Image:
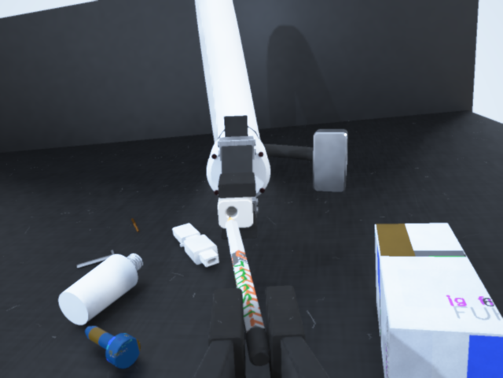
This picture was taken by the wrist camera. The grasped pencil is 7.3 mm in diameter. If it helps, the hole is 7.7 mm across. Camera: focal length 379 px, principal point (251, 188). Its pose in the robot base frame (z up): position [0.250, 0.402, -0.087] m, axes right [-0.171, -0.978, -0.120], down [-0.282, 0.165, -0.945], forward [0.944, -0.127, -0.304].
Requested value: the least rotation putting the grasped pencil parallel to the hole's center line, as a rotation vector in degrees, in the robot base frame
[0, 1, -6]
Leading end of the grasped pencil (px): (229, 217)
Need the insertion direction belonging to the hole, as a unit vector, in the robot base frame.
[0.99, -0.14, 0.01]
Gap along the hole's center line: 23.2 mm
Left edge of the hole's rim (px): (226, 212)
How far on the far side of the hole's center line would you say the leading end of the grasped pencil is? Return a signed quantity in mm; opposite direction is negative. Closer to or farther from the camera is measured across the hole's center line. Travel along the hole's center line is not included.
-6.3
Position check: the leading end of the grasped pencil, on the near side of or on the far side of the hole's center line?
Near side
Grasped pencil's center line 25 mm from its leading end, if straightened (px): (228, 235)
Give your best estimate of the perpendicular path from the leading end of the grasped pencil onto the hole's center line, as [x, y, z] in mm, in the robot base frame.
[0.1, 0.0, -6.4]
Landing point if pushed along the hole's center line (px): (230, 203)
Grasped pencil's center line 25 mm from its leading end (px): (233, 234)
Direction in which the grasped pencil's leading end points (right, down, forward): [-0.14, -0.31, 0.94]
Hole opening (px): (231, 212)
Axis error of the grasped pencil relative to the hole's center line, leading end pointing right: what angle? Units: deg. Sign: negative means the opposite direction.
-6
